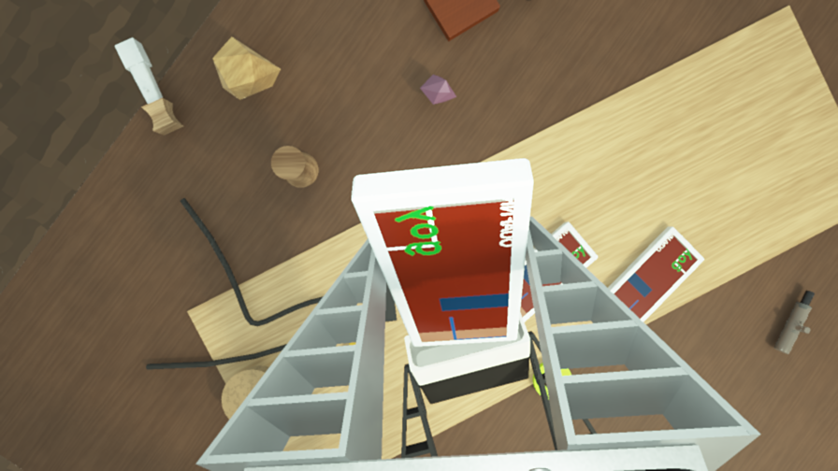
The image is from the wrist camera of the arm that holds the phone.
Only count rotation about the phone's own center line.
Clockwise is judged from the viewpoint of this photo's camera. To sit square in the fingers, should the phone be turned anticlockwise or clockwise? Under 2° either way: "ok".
ok
